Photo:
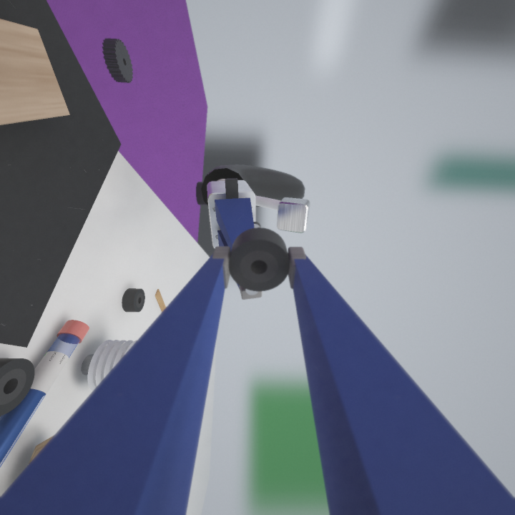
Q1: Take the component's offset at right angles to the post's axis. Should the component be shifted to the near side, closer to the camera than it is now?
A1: No
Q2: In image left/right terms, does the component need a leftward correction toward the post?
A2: Yes
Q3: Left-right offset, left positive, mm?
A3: -3.9 mm
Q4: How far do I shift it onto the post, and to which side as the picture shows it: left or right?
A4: 3.9 mm to the left
